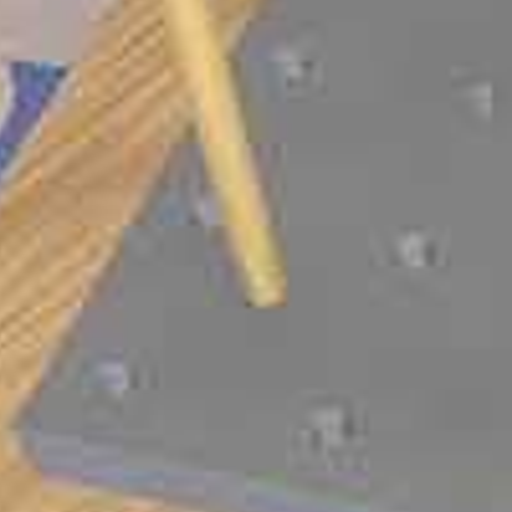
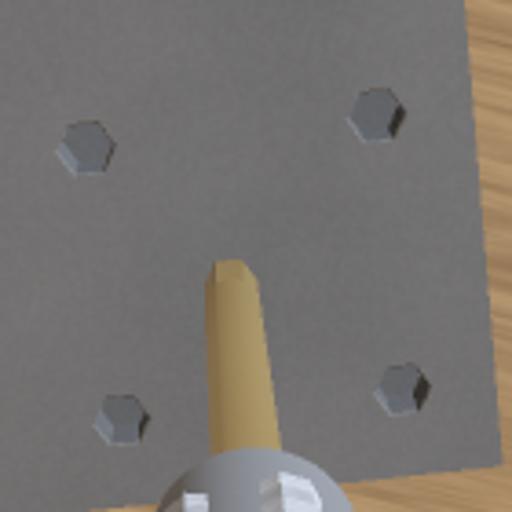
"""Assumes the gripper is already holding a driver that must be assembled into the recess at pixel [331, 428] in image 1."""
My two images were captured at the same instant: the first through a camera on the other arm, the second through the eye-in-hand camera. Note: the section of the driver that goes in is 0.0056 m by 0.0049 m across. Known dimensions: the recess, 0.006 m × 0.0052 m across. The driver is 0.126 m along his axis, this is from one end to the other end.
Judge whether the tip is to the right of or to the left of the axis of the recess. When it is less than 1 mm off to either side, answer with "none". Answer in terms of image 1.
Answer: Left
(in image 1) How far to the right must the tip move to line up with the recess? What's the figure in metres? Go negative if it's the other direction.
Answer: 0.0035
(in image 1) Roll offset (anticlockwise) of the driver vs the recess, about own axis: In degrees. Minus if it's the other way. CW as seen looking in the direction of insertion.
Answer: -1
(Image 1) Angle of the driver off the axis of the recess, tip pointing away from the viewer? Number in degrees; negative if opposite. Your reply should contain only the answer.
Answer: 0
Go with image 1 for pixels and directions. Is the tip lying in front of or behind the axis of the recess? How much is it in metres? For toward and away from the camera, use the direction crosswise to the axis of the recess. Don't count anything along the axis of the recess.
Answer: 0.0228 m behind
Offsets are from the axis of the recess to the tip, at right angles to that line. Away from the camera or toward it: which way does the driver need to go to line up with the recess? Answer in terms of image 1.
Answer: toward
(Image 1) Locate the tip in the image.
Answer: [266, 292]
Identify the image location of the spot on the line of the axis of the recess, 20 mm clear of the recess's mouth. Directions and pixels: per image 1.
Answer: [305, 326]
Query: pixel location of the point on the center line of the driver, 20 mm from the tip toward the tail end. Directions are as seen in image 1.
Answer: [236, 185]
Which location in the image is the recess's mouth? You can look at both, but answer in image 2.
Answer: [376, 116]
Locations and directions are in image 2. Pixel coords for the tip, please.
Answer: [230, 282]
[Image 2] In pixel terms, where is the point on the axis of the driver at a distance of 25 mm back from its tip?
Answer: [236, 345]
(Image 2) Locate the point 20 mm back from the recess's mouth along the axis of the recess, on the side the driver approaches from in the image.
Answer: [393, 150]
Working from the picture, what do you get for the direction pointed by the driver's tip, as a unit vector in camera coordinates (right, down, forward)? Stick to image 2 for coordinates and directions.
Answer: [-0.02, -0.24, 0.97]
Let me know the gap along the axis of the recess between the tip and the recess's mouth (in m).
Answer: 0.0027
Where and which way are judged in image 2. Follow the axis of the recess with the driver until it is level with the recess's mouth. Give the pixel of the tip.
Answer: [230, 276]
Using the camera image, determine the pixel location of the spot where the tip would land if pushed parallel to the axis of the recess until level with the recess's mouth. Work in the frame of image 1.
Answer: [270, 305]
